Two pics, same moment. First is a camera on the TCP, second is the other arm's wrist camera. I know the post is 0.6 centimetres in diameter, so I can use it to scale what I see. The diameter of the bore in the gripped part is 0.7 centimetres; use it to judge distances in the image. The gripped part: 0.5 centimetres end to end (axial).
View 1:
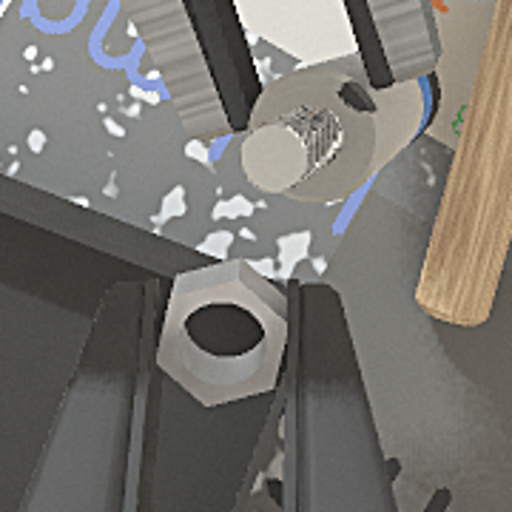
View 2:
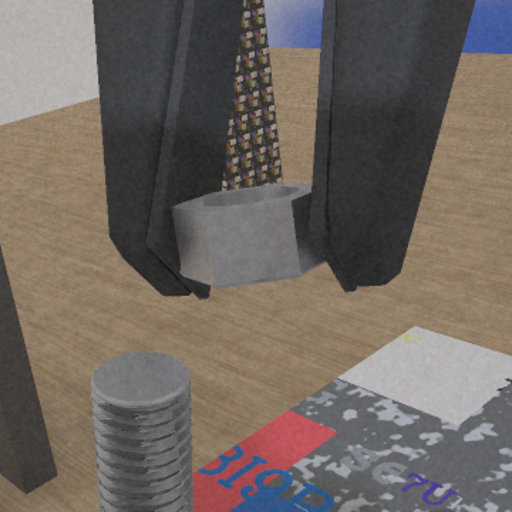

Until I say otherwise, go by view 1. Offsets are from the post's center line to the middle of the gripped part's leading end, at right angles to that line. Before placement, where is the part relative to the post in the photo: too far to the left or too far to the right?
It's too far to the left.
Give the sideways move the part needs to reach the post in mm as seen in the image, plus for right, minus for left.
+3.6 mm
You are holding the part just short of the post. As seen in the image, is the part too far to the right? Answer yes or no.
No
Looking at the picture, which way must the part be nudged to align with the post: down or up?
Up
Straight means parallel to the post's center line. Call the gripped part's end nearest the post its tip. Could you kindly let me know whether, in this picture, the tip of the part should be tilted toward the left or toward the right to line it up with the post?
The tip should be tilted toward the right.
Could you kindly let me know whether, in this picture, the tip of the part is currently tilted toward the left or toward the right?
The tip is tilted toward the left.
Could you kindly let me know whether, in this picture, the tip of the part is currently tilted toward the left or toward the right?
The tip is tilted toward the left.
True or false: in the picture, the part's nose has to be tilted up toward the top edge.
False
